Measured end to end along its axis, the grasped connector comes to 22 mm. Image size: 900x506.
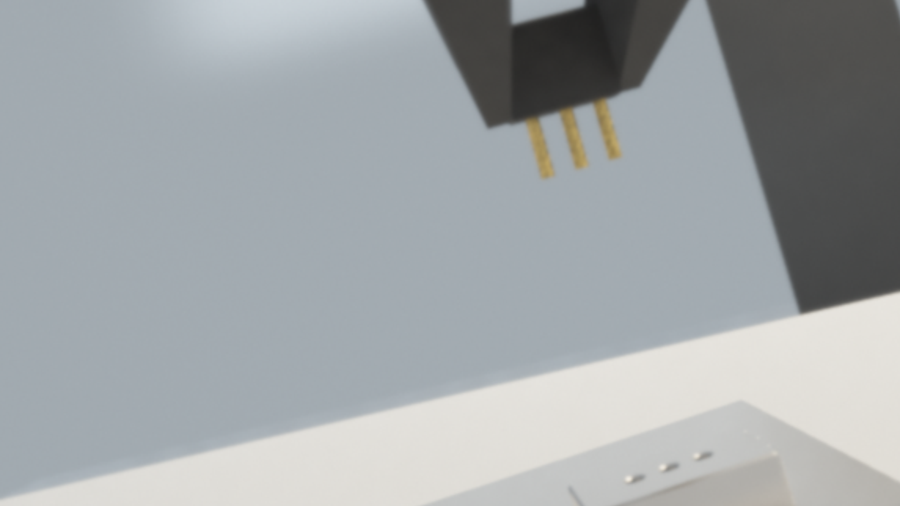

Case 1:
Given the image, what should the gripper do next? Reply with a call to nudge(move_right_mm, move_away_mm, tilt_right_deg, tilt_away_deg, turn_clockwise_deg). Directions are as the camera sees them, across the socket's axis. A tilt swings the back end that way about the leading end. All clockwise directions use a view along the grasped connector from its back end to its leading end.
nudge(0.1, 0.0, 0, 0, 0)
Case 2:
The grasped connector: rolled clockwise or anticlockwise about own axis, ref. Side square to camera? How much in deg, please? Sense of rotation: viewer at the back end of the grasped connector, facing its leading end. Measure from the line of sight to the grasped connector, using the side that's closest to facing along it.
10° anticlockwise
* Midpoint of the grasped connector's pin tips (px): [582, 168]
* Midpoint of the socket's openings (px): [669, 467]
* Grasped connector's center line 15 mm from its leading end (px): [553, 67]
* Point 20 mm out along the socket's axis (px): [628, 327]
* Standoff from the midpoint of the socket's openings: 43.3 mm
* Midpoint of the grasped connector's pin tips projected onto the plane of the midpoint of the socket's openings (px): [668, 467]
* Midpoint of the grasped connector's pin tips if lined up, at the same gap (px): [583, 168]
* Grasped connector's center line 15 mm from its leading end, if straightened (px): [553, 67]
